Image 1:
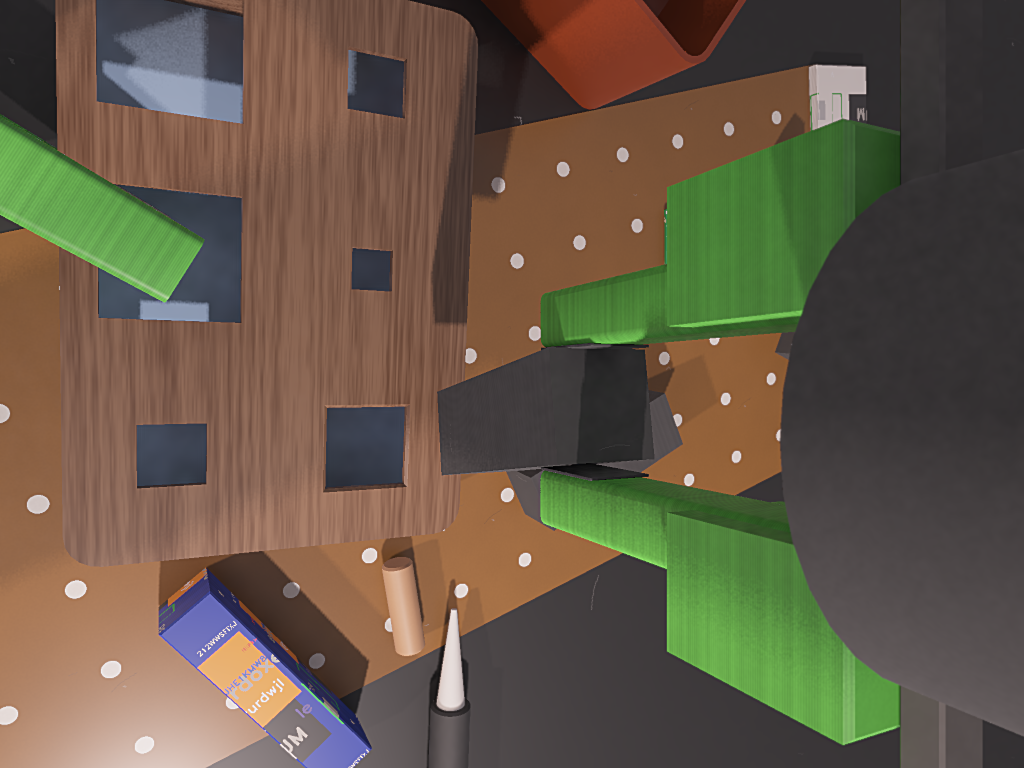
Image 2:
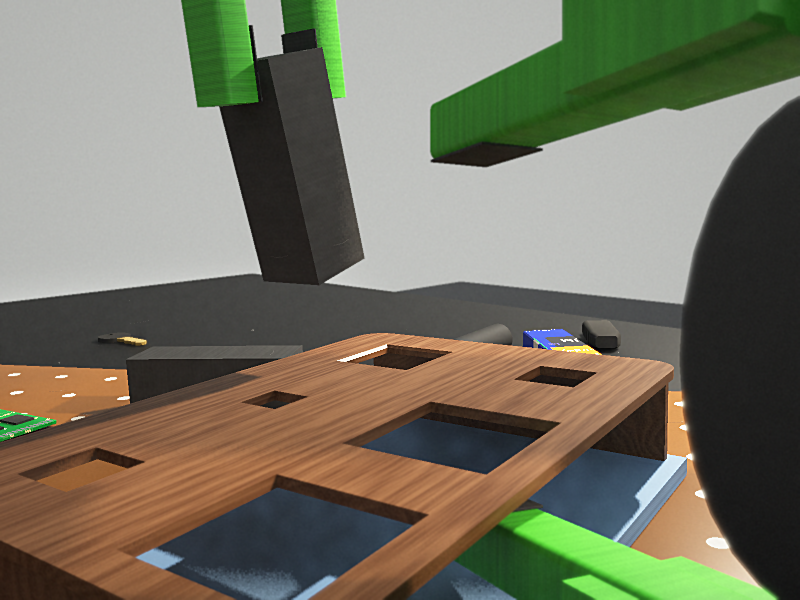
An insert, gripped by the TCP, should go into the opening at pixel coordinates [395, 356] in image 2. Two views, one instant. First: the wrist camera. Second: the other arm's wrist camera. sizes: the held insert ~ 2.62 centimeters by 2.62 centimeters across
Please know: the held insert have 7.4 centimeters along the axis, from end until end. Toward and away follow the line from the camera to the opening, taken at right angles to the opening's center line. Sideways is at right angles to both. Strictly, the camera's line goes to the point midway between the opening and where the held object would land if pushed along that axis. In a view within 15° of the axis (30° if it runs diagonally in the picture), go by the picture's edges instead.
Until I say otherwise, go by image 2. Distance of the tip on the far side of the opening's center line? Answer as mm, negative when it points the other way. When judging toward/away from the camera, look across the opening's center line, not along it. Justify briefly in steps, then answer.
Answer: Image 2: tip at [314, 269], opening at [395, 356]
Image 1: tip at [477, 431], opening at [367, 447]
Let g be the gap along the axis, d the offset away from image 2's camera, and s the offset to the right in image 2
s ≈ -27.5 mm
In image 2 it looks 32.1 mm out along the axis: 0.97 g + 0.23 d + 0.01 s = 32.1
In image 1 it looks 25.5 mm out along the axis: 0.32 g + 0.92 d - 0.24 s = 25.5
Solving: g = 31.1 mm, d = 9.7 mm
=> 9.7

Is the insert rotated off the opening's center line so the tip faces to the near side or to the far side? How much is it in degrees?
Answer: 12° to the far side

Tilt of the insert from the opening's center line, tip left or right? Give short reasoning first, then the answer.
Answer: Tip at [314, 269]
50 mm back along its center line: [282, 130]
If it were straight, that would be at [306, 127]
The difference has a component of 22.0 px left
At about 2.94 px/mm, that's 22.0 / 2.94 = 7.5 mm
Its back end leans asin(7.5 / 50) = 9° that way, so its tip points right
=> Right

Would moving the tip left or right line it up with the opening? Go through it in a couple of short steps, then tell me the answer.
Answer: Tip at [314, 269], opening at [395, 356]
Gap along the axis ≈ 31.0 mm
Pushed straight in, it lands at [319, 354]
Its miss has a component of 76.4 px left
Scale that way ≈ 2.78 px/mm
Offset = 76.4 / 2.78 = 27.5 mm
=> Right

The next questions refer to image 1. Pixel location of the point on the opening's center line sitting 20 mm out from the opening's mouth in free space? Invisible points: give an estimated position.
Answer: [383, 459]

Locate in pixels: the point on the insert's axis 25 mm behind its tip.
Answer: [511, 424]

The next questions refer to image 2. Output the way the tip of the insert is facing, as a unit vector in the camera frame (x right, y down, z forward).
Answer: [0.17, 0.92, 0.35]

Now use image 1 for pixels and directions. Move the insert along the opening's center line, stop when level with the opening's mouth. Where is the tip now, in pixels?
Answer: [443, 417]
